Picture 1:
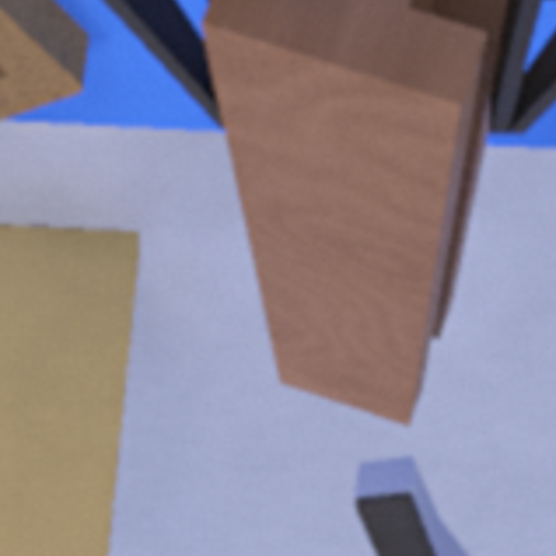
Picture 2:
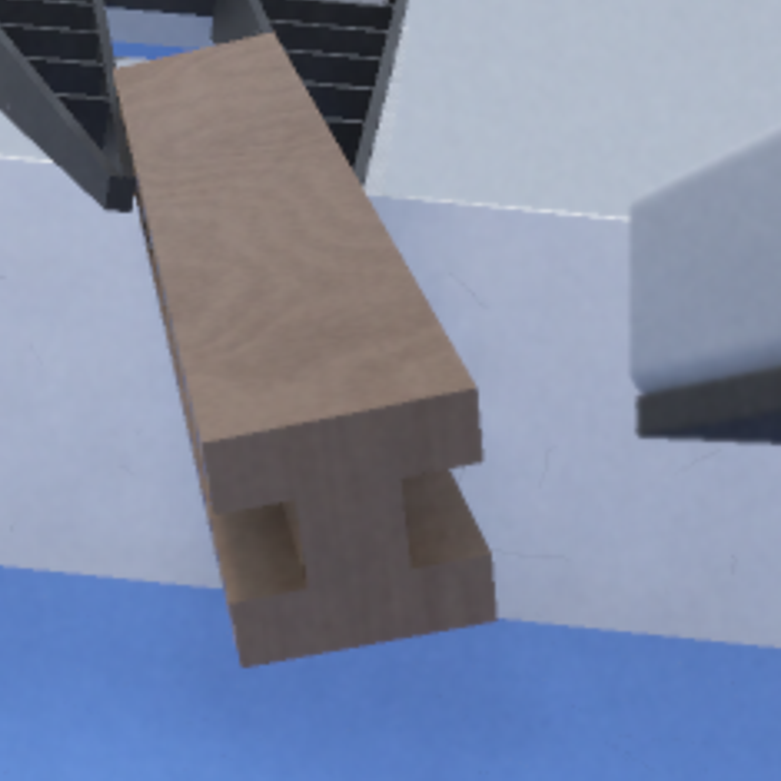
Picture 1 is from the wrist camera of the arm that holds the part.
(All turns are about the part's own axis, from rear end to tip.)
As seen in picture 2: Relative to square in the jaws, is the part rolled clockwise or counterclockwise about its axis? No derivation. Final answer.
Counterclockwise
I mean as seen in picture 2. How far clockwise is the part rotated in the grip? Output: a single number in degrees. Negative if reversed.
-18
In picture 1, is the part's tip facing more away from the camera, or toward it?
Away
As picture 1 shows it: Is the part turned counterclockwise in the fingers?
No
